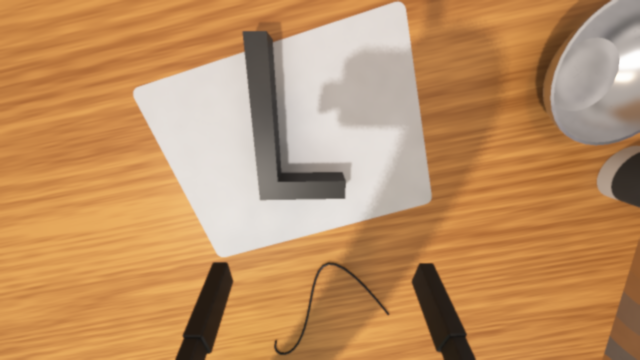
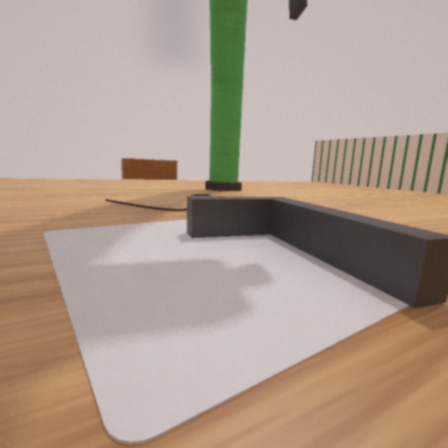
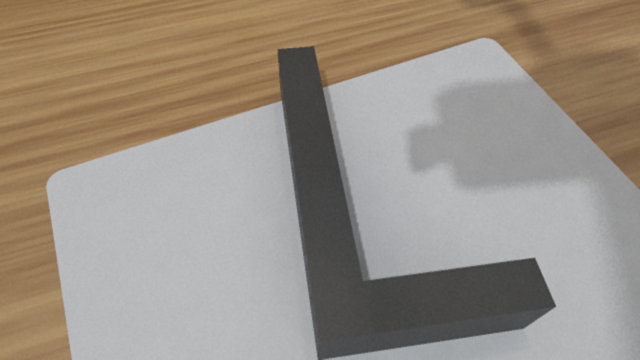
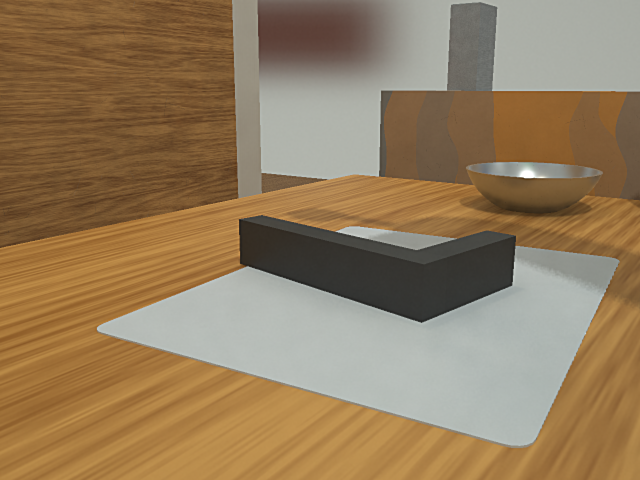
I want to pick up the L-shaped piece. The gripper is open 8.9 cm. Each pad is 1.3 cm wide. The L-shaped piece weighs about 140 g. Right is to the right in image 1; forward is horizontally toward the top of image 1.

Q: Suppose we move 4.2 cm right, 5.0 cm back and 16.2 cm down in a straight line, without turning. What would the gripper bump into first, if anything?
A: Nothing
